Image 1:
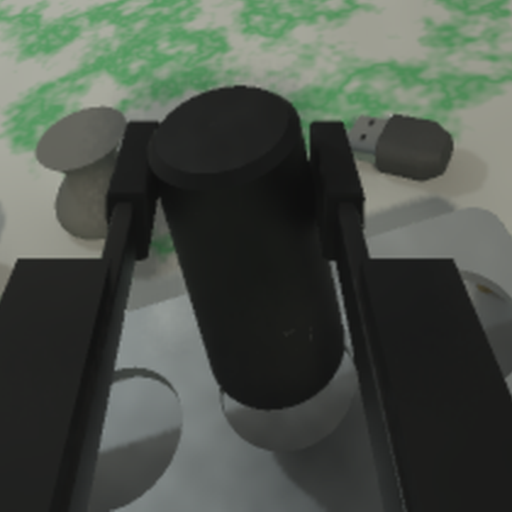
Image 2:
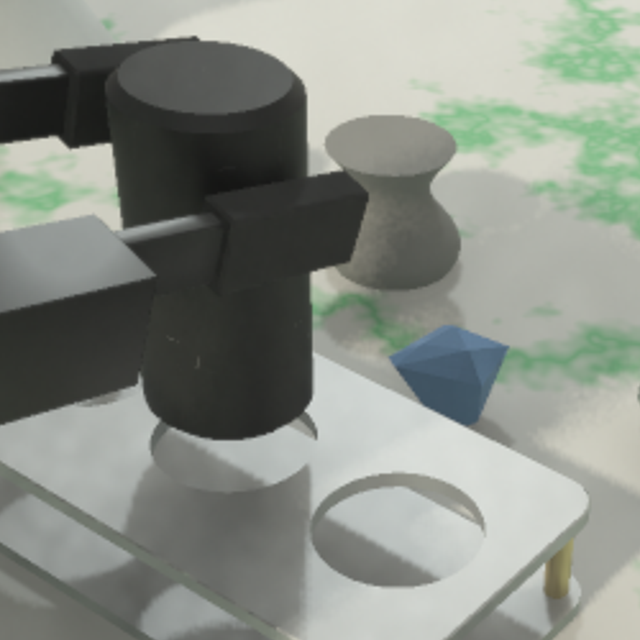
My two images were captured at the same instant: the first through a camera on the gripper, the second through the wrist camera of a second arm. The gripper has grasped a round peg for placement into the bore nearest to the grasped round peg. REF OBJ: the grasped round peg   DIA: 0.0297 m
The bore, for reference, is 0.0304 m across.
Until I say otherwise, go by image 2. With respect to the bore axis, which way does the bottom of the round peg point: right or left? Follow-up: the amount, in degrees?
Left, 2°

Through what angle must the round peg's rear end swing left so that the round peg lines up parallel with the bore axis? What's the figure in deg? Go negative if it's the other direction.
+2

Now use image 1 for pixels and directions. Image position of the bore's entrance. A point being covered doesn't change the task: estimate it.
(286, 379)

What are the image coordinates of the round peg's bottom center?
(278, 349)

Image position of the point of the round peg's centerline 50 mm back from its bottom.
(231, 163)

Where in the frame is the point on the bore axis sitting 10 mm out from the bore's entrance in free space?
(277, 348)

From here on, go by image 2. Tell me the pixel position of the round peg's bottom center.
(230, 397)

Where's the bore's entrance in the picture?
(234, 439)

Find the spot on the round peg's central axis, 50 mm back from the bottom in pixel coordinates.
(210, 132)

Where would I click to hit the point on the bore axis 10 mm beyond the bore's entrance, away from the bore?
(229, 395)

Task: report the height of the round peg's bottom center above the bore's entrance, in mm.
10 mm

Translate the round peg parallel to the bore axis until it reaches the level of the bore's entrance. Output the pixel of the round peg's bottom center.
(235, 439)

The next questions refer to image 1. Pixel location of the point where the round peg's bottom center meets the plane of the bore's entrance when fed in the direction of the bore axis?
(287, 378)

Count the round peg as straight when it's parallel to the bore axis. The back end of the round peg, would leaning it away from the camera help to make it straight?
No

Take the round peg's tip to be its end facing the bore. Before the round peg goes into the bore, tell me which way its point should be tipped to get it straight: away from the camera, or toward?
Away
